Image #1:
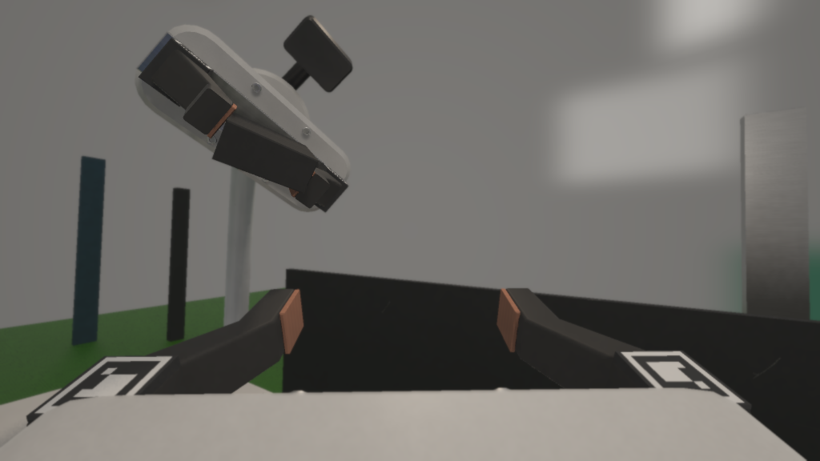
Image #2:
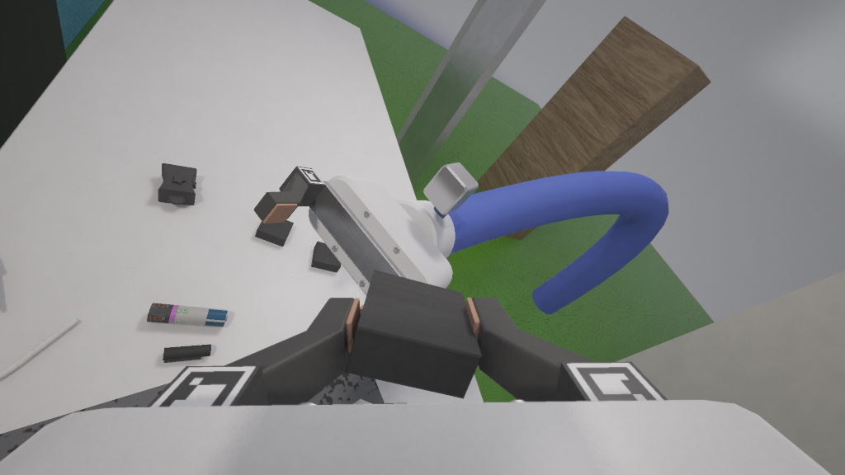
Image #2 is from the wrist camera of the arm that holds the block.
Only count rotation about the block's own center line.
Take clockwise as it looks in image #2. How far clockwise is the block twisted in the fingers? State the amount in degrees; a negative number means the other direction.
16
